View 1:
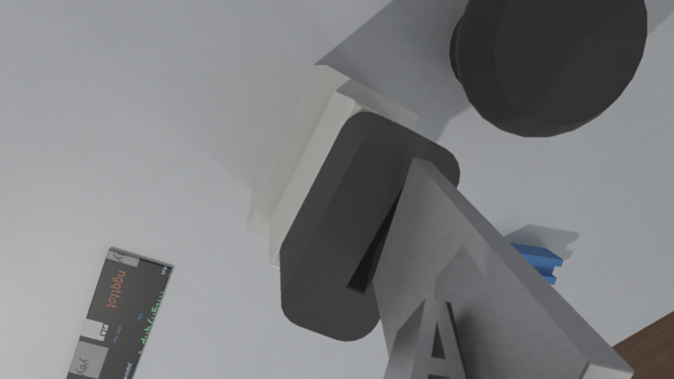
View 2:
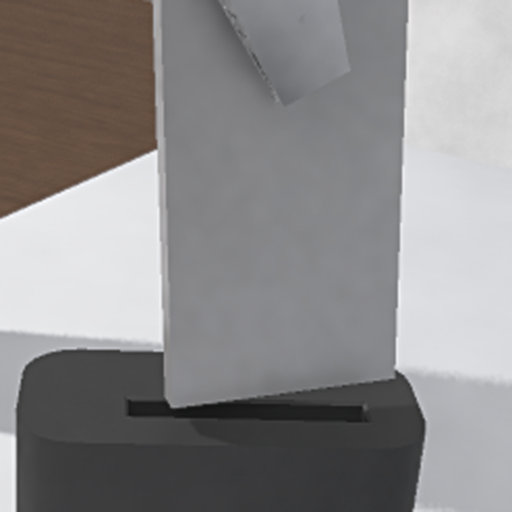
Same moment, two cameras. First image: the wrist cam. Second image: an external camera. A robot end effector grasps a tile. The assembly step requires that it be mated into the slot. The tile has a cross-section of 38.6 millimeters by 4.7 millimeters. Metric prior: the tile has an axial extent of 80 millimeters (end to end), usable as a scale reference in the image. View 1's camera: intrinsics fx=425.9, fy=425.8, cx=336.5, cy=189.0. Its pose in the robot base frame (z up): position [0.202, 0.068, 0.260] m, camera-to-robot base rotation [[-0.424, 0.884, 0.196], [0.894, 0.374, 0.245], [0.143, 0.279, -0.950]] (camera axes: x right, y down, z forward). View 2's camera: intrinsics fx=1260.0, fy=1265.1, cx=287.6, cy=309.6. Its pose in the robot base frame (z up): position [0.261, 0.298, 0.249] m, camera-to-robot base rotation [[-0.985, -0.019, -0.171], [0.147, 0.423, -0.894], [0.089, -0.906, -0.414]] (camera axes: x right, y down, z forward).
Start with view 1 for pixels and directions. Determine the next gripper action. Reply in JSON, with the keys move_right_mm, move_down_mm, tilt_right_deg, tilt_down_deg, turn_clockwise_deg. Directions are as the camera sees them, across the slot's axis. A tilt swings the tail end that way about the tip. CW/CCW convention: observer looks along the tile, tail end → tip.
{"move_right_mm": -2.3, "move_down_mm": 4.8, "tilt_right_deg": 7, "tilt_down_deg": -1, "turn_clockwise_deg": 13}
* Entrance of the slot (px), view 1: (387, 234)
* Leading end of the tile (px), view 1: (399, 223)
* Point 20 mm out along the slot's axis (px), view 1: (408, 264)
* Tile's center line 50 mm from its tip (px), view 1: (449, 334)
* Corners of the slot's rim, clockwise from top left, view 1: (412, 170), (430, 179), (364, 293), (347, 286)
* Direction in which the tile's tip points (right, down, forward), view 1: [-0.03, -0.30, 0.95]
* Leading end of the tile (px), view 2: (282, 388)
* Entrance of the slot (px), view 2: (248, 409)
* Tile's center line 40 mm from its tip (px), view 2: (282, 149)
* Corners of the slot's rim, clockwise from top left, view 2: (128, 397), (363, 403), (368, 420), (127, 415)
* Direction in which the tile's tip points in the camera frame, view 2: [0.00, 0.94, 0.34]
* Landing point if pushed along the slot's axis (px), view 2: (279, 409)
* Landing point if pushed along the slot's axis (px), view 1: (396, 218)

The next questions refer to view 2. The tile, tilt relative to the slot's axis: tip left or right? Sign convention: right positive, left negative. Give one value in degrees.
5

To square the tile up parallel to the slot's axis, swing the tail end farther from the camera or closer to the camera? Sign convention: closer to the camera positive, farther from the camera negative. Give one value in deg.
5

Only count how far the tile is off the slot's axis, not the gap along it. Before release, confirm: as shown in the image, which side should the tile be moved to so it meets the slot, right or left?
Left
